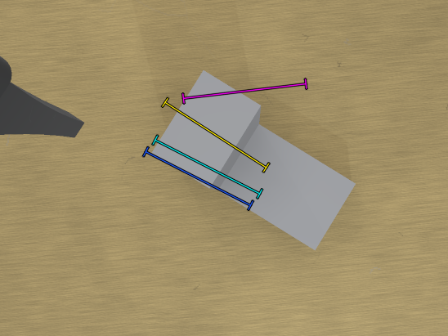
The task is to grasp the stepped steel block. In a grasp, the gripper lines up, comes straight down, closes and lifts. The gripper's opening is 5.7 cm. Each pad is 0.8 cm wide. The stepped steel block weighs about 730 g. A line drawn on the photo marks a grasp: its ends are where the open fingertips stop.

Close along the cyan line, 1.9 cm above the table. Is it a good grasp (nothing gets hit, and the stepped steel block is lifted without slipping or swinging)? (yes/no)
yes
